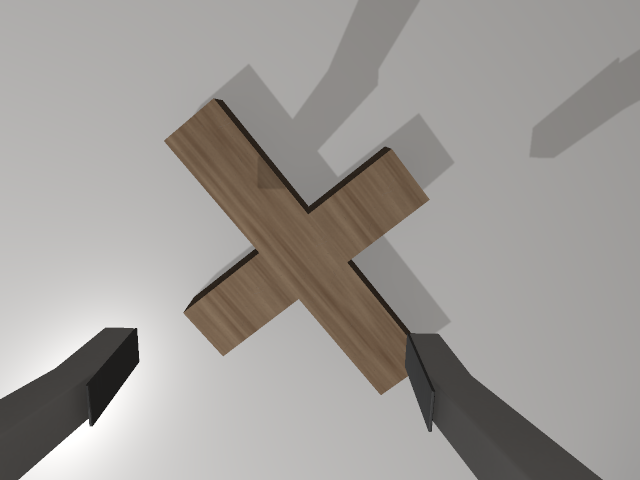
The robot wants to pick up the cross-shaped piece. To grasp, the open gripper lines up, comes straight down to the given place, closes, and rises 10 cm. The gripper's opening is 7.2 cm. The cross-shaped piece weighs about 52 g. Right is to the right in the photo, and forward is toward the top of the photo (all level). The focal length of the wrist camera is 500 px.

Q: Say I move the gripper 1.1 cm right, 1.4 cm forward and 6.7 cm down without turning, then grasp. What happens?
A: It's held firmly, and lifts cleanly.

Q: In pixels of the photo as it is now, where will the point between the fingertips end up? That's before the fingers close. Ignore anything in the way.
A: (313, 238)

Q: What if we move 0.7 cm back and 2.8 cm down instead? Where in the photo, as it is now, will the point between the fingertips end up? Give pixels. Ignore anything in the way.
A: (280, 327)

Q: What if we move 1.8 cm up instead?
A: (266, 380)

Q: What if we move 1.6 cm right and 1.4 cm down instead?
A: (330, 325)

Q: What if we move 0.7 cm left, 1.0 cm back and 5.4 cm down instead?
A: (265, 309)
